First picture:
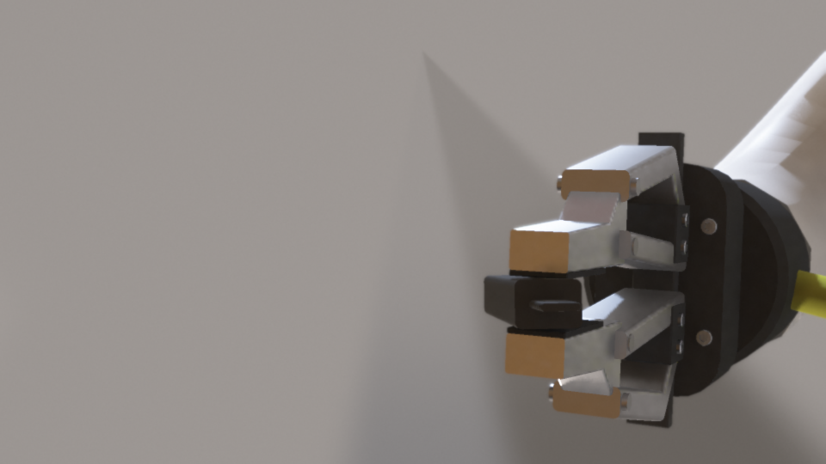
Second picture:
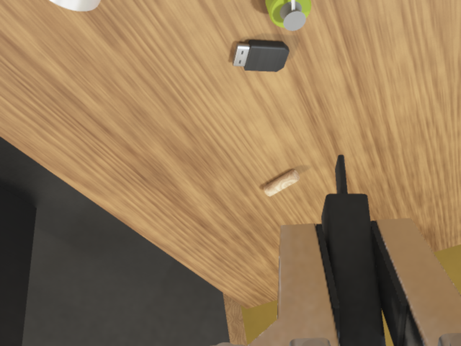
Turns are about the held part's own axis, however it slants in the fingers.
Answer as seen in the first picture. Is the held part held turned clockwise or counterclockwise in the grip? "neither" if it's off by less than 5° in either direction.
neither
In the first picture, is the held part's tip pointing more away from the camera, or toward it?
Toward
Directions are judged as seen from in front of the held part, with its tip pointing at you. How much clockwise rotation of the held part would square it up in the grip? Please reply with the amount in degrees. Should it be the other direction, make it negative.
3
